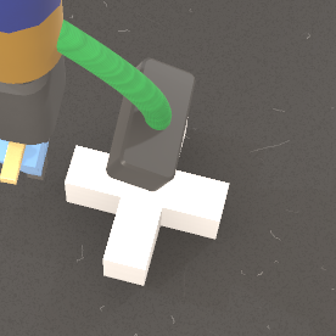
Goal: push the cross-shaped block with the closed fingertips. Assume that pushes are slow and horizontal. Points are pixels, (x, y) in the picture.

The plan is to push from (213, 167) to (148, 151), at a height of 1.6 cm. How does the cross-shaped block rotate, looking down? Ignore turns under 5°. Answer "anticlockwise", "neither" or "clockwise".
anticlockwise
